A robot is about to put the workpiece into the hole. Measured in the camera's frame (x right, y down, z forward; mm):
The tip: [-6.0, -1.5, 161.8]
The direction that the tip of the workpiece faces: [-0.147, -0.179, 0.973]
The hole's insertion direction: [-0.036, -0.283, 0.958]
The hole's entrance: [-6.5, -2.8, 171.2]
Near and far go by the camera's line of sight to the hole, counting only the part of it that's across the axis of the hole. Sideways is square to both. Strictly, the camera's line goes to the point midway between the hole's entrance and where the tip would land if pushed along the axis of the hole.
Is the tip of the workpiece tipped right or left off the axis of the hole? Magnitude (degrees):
left, 6°
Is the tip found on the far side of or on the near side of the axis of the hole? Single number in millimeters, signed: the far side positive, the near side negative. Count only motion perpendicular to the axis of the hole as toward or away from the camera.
-1
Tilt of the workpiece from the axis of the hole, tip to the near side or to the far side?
far side
